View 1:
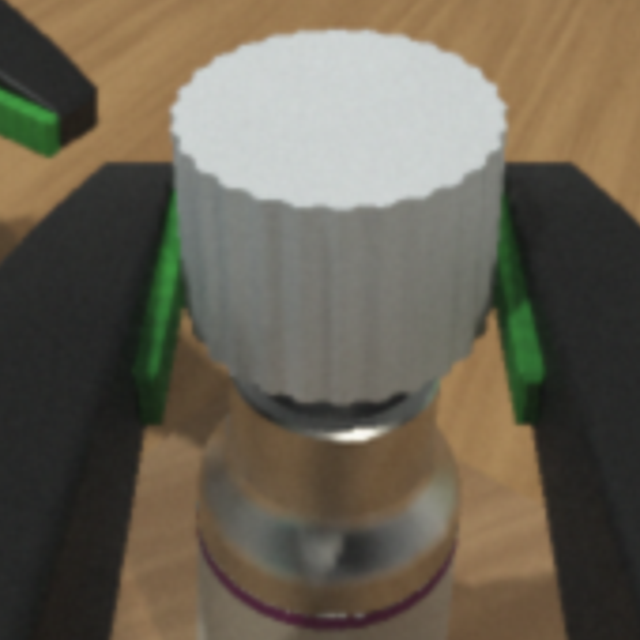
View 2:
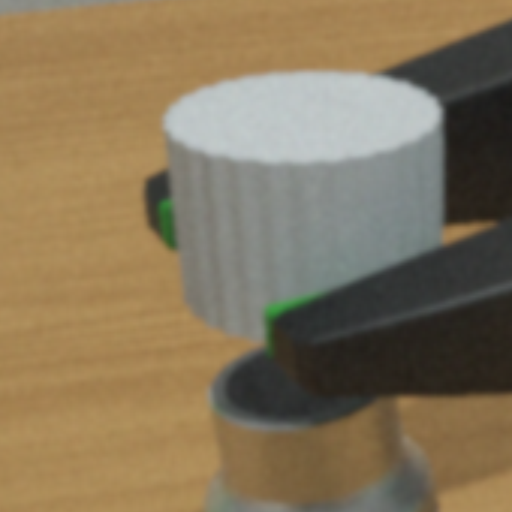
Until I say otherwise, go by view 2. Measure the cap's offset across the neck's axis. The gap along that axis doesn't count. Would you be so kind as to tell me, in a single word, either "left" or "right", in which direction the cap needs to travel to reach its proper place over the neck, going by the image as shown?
left
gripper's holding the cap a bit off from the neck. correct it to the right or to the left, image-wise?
to the left
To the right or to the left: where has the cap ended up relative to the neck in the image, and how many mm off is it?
To the right, 3.0 mm
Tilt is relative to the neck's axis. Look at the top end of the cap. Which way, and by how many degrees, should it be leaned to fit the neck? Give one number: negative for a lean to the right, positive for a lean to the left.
+4°
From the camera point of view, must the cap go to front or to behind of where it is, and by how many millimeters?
To front, 1.0 mm
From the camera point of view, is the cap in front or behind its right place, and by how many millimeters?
Behind, 1.0 mm
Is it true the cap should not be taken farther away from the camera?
Yes
